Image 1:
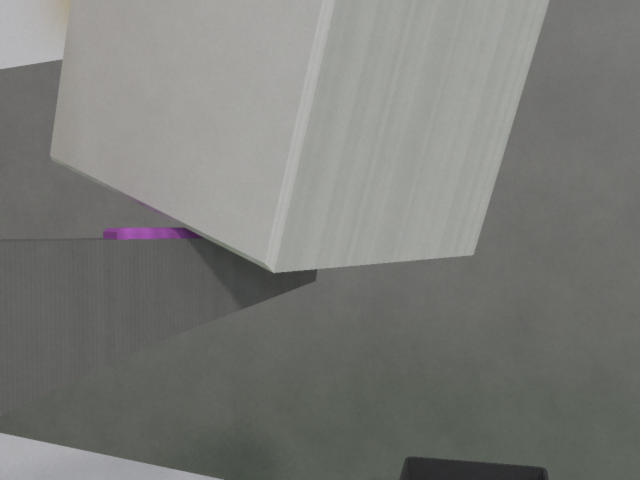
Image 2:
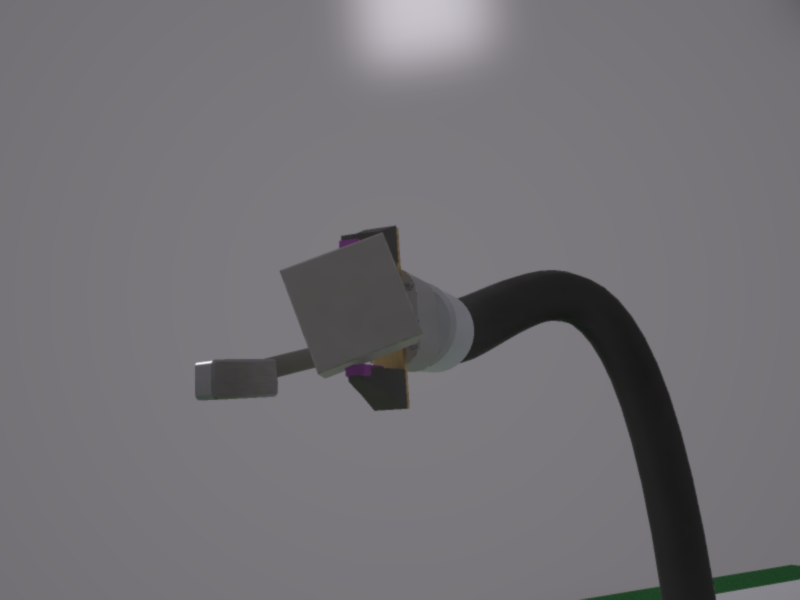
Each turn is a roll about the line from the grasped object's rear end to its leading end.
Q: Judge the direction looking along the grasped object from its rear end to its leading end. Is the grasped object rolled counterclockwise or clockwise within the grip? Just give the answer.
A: clockwise
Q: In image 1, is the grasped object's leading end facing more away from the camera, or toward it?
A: away
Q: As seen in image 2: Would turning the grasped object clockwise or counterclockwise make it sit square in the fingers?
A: clockwise
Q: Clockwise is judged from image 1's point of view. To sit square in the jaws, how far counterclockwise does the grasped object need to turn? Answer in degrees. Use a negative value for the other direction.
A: +18
